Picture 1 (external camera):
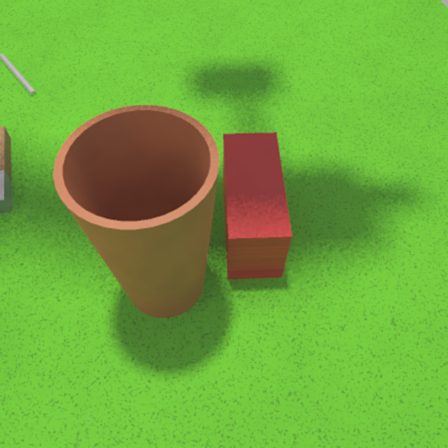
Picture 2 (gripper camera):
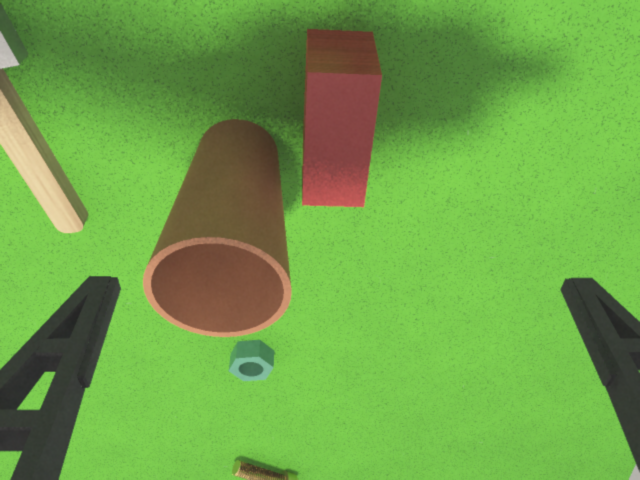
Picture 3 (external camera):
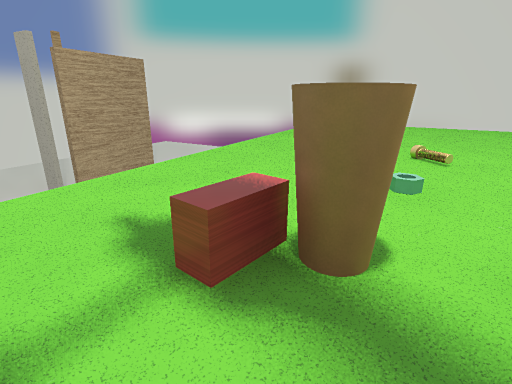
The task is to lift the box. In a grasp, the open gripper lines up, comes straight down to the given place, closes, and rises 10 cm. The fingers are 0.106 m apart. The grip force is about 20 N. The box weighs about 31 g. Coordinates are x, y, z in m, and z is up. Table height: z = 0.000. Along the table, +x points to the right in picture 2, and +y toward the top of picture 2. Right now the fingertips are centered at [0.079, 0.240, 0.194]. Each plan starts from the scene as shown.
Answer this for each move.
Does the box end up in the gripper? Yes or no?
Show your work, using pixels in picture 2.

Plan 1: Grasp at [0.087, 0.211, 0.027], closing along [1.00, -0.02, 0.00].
Open fingertips: [230, 71] and [447, 74]
Their height above the table: 0.027 m
Way in: clear.
The fingers overlap it by 0.021 m from their tips.
Width at the pads: 0.033 m
Once gripped, the pads press on it head-on.
Weight: about 31 g
Center of mass: [336, 120], 0.029 m horizontally from the middle of where it's gripped
The pads can hold that.
Answer: Yes

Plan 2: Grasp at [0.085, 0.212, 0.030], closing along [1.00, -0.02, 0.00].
Open fingertips: [227, 72] and [445, 75]
Their height above the table: 0.030 m
Way in: clear.
The fingers overlap it by 0.018 m from their tips.
Width at the pads: 0.033 m
Once gripped, the pads press on it head-on.
Weight: about 31 g
Center of mass: [336, 120], 0.029 m horizontally from the middle of where it's gripped
The pads can hold that.
Answer: Yes

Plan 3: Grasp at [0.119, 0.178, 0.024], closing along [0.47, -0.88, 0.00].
Open fingertips: [355, 42] and [433, 195]
Their height above the table: 0.024 m
Way in: clear.
The fingers overlap it by 0.024 m from their tips.
They meet a corner or a slope.
That's too steep for friction to hold.
Answer: No
